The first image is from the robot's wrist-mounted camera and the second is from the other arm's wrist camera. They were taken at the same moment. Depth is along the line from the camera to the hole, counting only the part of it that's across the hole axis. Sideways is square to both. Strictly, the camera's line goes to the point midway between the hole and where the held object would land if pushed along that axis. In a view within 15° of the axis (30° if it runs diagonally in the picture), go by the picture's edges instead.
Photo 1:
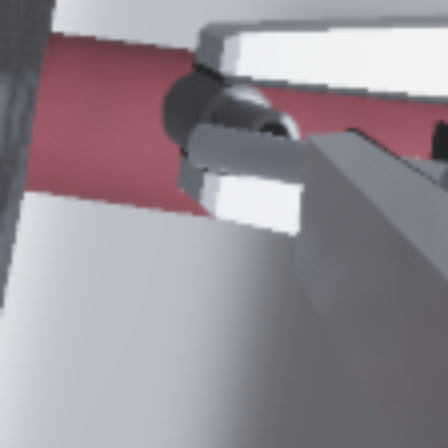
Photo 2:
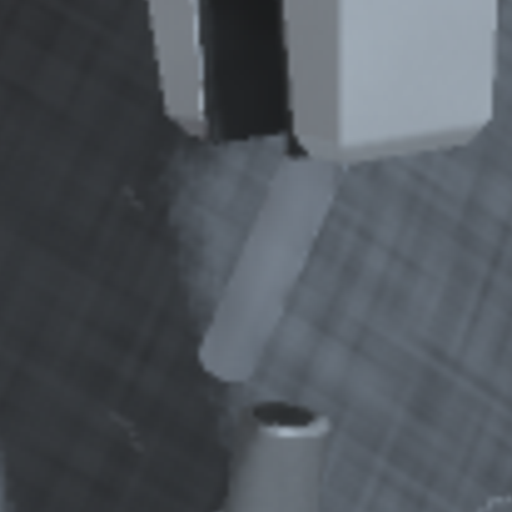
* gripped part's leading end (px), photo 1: [200, 145]
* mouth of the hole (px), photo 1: [272, 142]
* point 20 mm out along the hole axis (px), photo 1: [354, 177]
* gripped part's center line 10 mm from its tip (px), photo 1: [268, 157]
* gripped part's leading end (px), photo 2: [225, 361]
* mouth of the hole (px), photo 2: [284, 415]
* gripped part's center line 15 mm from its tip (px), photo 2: [286, 227]
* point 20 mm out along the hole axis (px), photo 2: [310, 171]
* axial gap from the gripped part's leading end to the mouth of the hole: 0.0013 m
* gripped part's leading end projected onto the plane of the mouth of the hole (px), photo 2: [224, 375]
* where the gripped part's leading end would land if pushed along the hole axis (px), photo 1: [196, 142]
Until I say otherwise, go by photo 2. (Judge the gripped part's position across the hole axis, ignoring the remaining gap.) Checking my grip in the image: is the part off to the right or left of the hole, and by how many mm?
Left, 5.6 mm
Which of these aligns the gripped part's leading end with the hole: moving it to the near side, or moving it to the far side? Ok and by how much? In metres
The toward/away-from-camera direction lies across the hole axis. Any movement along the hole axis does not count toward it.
near side, 0.0088 m
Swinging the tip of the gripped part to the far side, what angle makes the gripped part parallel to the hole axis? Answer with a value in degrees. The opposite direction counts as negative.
-22
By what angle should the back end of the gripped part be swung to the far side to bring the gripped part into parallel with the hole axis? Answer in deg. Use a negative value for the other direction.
22
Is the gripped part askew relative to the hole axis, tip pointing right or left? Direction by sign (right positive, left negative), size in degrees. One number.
-16
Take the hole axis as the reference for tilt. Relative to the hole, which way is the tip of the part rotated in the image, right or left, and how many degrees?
Left, 16 degrees
